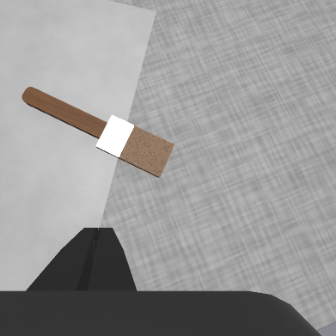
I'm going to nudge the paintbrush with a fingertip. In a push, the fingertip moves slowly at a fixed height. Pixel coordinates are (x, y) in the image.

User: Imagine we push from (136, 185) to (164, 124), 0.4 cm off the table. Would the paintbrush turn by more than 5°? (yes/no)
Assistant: yes
